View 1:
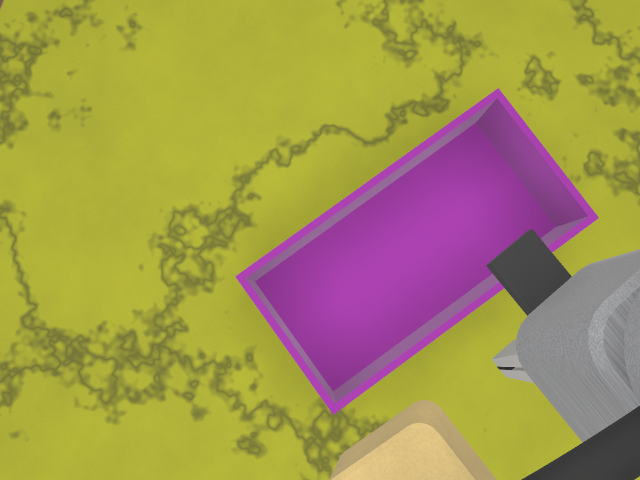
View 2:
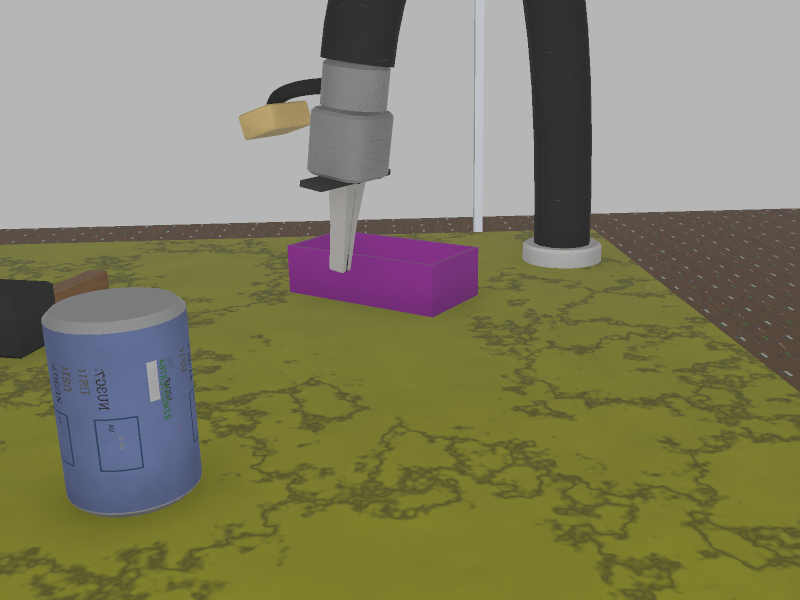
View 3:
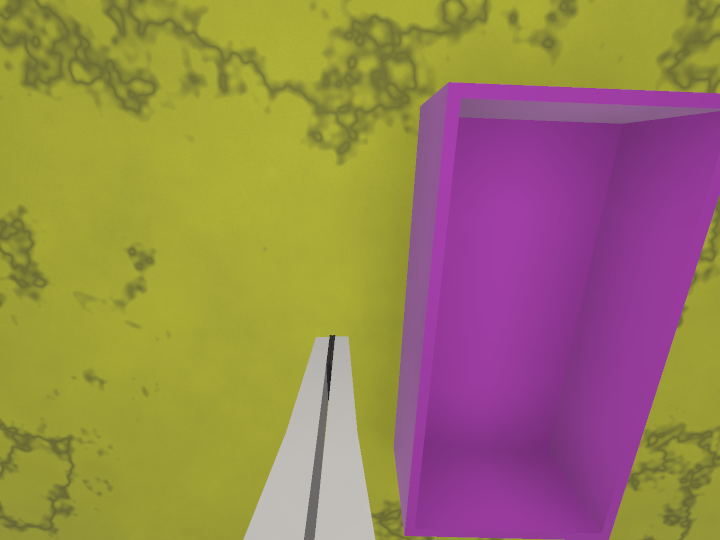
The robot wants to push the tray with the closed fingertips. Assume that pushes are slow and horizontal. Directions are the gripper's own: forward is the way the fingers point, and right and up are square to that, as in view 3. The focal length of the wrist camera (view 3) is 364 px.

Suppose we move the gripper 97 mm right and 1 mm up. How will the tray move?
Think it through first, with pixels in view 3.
The push goes from [333, 351] to [592, 346].
In view 3, it goes mostly right.
The center of mass is at [509, 320]. Projected to the push's height, it's at [535, 347].
The push's line passes through the center of mass.
Pushing right, through the center of mass, slides it with almost no turn.
Answer: It slides along with almost no turn.

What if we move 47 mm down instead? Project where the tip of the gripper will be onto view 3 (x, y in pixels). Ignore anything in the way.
[337, 439]

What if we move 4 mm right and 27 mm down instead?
[344, 405]
